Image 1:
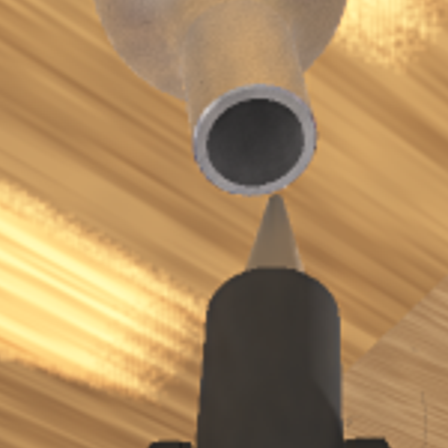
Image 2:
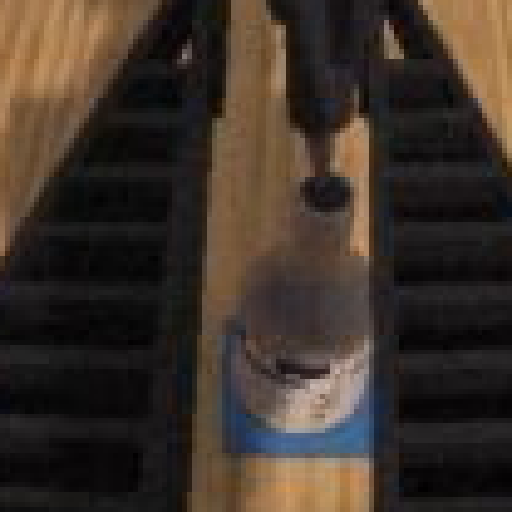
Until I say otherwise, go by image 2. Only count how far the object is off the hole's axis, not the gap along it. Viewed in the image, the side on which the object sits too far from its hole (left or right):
Left
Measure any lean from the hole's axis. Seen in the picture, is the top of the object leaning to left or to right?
left
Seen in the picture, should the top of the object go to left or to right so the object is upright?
right
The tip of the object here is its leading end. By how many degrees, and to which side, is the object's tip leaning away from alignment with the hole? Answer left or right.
6 degrees, right
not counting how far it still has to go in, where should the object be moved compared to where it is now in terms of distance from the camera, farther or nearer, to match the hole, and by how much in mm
farther, 4.2 mm
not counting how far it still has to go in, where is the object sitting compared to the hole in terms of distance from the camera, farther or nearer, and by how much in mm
nearer, 4.2 mm
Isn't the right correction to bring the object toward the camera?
No
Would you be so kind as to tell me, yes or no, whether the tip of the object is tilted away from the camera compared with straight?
No
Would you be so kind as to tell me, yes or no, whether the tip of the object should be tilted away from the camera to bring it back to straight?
Yes
